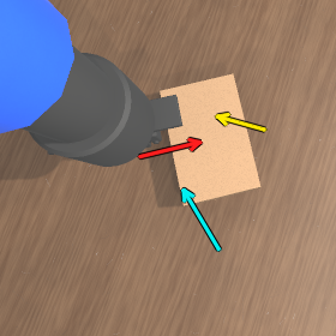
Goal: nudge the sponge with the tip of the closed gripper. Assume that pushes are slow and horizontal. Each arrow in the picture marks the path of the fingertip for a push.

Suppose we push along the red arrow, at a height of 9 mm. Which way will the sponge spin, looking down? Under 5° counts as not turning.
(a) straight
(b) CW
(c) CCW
a
